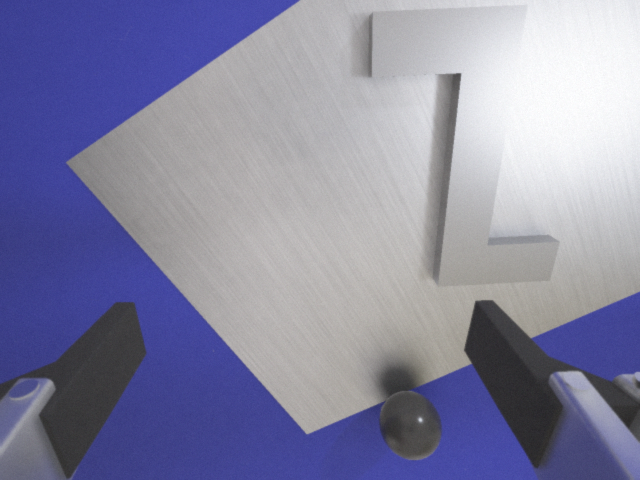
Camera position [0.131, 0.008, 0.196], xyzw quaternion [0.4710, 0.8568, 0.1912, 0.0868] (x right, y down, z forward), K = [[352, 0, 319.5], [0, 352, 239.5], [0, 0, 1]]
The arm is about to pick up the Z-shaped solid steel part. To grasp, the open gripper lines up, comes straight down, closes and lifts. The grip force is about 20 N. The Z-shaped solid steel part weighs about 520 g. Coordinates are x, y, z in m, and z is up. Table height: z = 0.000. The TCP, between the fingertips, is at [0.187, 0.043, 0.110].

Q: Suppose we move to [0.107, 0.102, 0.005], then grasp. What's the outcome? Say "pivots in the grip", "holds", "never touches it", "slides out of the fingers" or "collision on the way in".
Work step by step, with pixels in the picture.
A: Open fingertips: [388, 144] and [567, 146]
Their height above the table: 0.005 m
Way in: clear.
The fingers overlap it by 0.006 m from their tips.
Width at the pads: 0.026 m
Once gripped, the pads press on it head-on.
Weight: about 520 g
Center of mass: [471, 165], 0.011 m horizontally from the middle of where it's gripped
The pads can hold that.
Answer: holds

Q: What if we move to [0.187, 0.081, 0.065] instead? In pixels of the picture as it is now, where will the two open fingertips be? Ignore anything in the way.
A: [269, 299] and [489, 298]

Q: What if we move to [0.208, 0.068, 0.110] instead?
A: [191, 404] and [482, 399]

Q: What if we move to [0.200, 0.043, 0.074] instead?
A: [167, 293] and [410, 292]

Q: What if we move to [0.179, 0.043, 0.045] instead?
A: [209, 225] and [422, 225]

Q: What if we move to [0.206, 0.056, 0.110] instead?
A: [156, 386] and [458, 382]

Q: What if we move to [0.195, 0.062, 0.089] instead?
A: [208, 327] and [468, 325]

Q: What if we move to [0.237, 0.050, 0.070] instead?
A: [152, 354] and [370, 351]

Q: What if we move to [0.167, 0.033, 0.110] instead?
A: [130, 259] and [490, 259]
